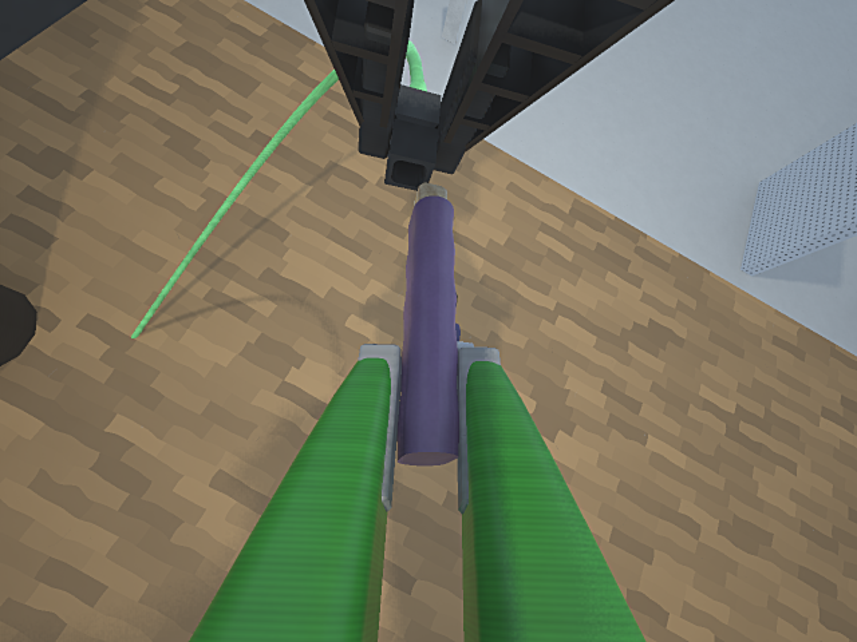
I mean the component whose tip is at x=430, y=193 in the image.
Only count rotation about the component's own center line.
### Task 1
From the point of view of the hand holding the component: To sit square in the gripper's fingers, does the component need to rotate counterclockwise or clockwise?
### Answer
Counterclockwise
